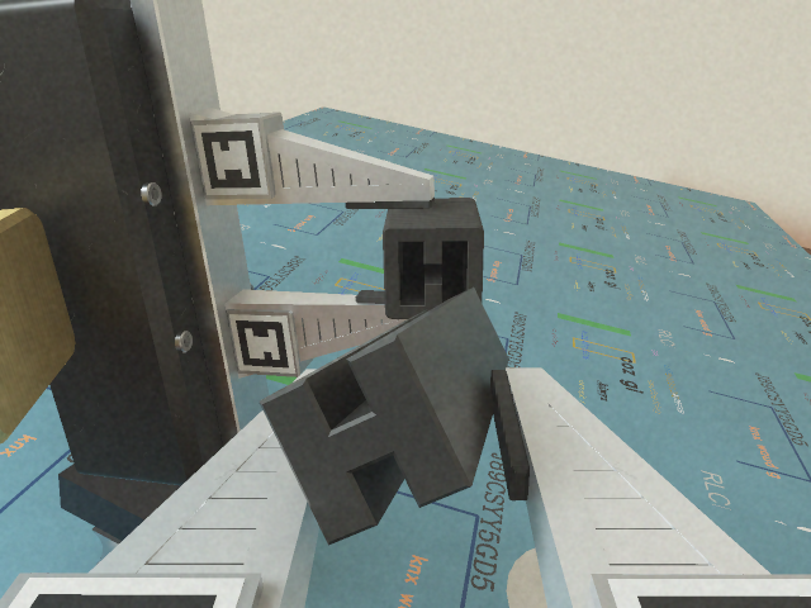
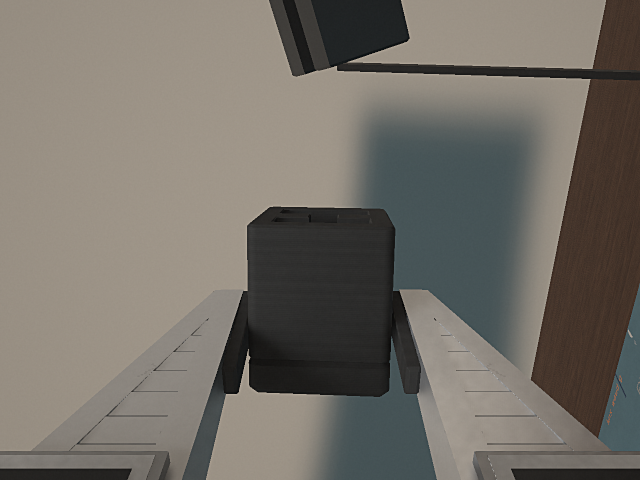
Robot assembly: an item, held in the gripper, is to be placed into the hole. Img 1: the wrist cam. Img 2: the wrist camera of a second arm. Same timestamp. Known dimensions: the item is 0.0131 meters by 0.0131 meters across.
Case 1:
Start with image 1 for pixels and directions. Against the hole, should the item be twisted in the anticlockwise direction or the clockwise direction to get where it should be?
clockwise
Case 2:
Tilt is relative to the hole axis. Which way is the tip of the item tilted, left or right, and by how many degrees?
Right, 9 degrees
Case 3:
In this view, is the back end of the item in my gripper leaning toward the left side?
Yes
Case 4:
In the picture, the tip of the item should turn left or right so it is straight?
left
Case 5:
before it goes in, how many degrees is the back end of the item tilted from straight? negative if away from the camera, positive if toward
+18°
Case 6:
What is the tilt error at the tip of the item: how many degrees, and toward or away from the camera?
18° away from the camera
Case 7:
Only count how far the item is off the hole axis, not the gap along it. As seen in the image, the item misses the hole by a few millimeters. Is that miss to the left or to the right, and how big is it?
To the right, 3.5 mm
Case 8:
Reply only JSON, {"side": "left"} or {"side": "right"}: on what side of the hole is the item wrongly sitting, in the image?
{"side": "right"}
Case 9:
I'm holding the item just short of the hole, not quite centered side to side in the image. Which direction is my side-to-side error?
Rightward.
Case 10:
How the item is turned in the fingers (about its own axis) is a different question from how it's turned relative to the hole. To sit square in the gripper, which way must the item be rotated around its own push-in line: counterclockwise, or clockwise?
It must be rotated clockwise, by 26 degrees.
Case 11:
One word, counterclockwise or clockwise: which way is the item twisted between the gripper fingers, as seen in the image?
counterclockwise
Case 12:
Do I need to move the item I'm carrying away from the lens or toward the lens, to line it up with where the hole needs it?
I need to move it toward the lens.
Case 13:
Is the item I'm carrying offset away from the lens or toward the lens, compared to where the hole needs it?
It's offset away from the lens.
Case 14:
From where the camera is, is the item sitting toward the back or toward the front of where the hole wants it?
back
